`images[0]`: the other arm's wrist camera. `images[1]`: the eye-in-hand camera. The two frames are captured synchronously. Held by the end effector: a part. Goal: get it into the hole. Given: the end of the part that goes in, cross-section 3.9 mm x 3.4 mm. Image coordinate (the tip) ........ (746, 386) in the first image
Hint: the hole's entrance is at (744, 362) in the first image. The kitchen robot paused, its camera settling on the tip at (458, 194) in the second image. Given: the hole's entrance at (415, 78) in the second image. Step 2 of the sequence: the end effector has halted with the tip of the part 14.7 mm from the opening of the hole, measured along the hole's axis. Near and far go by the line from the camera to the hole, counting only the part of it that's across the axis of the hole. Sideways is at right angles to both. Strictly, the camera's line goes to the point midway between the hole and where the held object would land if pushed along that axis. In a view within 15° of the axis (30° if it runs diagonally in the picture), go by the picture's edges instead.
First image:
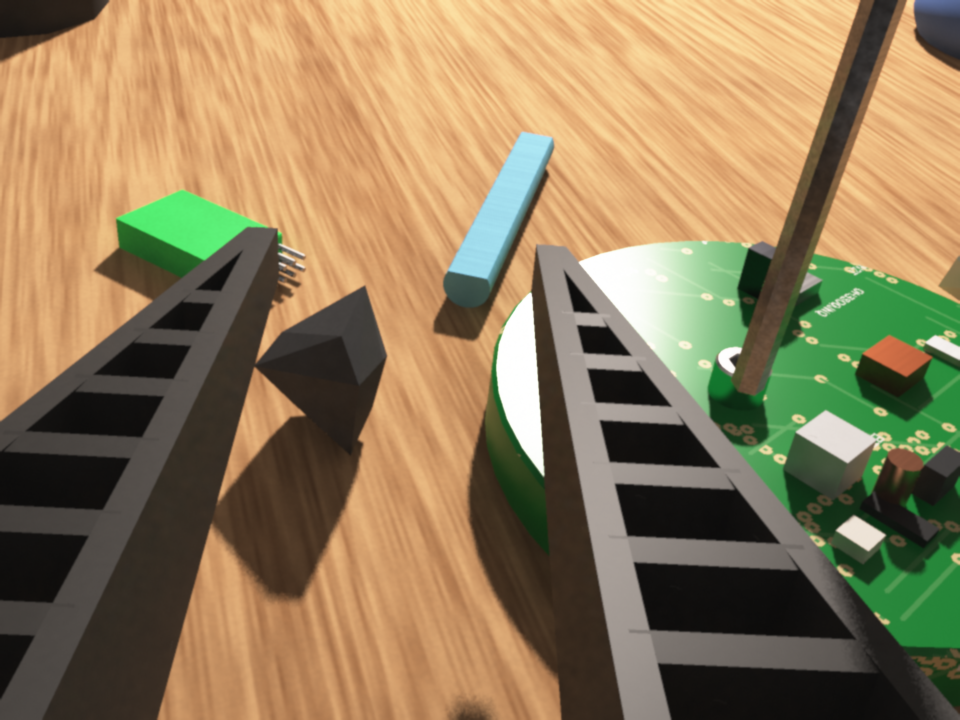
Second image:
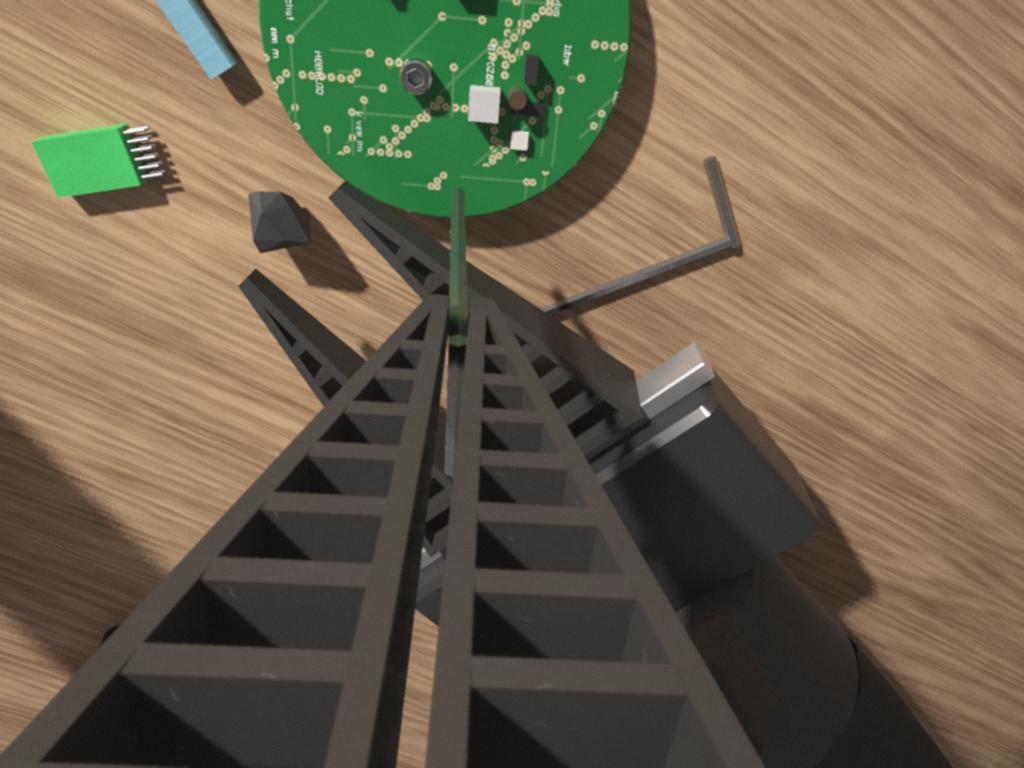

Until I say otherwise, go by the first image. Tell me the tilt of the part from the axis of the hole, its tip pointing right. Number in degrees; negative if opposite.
-2

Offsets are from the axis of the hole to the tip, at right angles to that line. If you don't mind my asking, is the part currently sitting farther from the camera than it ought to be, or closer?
closer

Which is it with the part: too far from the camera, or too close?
Too close to the camera, 28.0 mm.

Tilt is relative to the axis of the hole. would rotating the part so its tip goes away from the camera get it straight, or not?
no
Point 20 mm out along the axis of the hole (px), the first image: (780, 242)
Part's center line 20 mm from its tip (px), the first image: (798, 241)
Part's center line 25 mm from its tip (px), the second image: (458, 231)
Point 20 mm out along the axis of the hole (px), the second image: (406, 93)
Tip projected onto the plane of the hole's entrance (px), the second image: (460, 177)
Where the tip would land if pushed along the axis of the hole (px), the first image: (718, 479)

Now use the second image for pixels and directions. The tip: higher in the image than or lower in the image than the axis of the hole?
Lower
